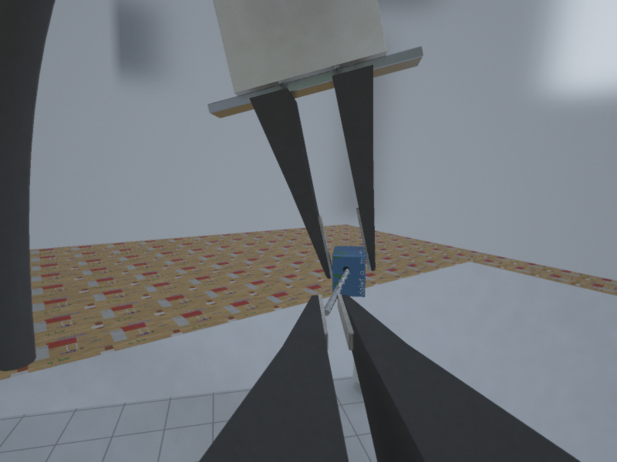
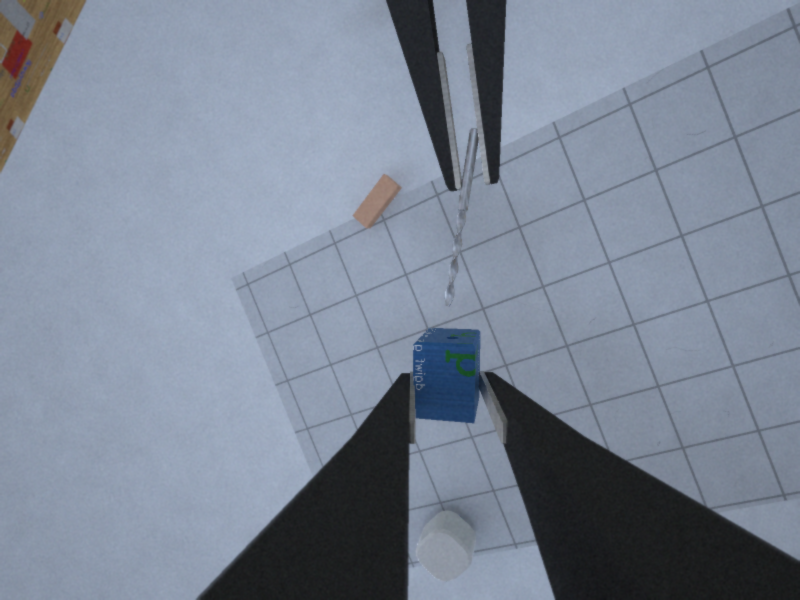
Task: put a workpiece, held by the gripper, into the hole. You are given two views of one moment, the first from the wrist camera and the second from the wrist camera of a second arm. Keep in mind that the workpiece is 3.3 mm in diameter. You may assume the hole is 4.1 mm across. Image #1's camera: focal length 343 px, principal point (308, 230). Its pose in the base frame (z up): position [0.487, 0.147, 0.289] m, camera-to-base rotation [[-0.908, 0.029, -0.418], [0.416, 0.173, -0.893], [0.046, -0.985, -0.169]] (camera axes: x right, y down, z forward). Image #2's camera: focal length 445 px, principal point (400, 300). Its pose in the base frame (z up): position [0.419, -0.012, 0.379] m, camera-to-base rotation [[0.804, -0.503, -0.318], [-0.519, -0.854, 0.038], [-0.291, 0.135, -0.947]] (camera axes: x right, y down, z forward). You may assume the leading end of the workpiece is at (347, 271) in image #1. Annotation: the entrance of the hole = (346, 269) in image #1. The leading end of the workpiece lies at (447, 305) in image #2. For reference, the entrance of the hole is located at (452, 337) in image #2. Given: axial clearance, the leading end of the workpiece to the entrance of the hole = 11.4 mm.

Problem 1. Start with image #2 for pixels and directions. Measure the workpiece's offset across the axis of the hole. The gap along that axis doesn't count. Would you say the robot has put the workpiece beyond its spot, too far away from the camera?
No
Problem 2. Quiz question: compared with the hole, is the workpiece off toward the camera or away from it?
Toward it
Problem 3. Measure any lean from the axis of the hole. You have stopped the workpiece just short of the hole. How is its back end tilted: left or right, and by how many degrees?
Right, 8°
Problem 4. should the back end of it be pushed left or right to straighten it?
left
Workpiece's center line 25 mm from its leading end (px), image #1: (339, 286)
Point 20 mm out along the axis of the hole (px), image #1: (345, 279)
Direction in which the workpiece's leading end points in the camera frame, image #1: [0.27, -0.20, 0.94]
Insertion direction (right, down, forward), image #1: [0.13, -0.17, 0.98]
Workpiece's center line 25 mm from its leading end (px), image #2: (459, 230)
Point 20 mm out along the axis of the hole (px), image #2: (452, 279)
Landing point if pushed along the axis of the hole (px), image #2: (447, 339)
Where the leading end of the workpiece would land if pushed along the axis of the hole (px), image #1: (348, 265)
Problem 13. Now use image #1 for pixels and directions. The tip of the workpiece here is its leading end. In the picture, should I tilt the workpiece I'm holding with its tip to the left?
Yes
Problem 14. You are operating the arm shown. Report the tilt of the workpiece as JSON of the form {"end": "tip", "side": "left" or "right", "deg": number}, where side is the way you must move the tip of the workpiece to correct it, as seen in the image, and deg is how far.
{"end": "tip", "side": "left", "deg": 8}
